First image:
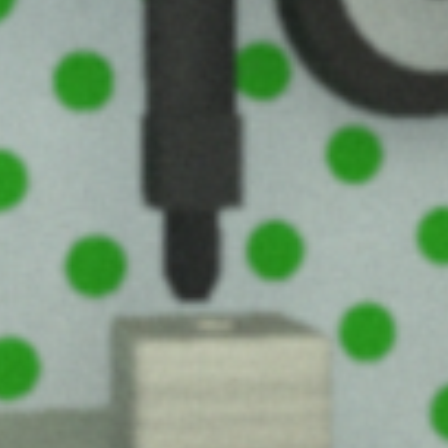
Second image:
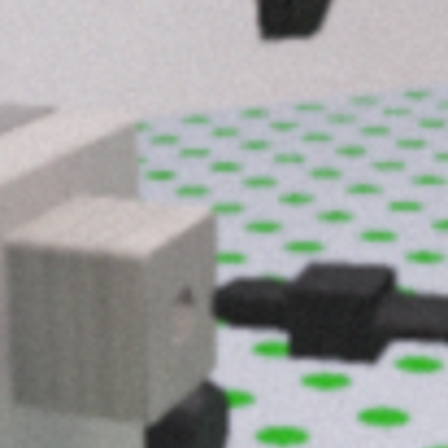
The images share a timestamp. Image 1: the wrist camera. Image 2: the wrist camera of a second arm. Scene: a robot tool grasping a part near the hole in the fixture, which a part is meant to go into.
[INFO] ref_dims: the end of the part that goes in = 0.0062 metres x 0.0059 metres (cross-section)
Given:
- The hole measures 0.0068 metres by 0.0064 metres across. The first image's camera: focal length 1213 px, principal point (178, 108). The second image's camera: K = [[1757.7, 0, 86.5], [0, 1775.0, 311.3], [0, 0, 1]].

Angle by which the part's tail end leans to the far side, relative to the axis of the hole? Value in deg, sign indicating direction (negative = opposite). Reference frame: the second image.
0

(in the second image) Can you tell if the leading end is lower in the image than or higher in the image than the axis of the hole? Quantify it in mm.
higher, 2 mm

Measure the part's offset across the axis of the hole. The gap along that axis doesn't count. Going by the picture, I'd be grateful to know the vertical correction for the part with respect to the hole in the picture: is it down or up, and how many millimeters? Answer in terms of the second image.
Down, 2 mm
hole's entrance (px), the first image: (214, 325)
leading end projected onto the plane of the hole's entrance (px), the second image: (193, 300)
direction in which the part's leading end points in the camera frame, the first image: [0.01, 1.00, 0.00]
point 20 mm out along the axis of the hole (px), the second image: (352, 336)

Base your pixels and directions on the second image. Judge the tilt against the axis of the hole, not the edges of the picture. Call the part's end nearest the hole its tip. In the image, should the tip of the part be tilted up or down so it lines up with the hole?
up
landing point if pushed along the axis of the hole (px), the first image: (192, 327)
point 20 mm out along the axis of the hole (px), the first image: (214, 141)

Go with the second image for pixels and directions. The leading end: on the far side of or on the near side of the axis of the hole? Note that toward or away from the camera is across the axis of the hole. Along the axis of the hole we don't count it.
far side

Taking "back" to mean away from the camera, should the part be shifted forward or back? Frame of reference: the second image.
forward
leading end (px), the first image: (192, 300)
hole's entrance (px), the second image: (183, 314)
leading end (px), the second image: (215, 302)
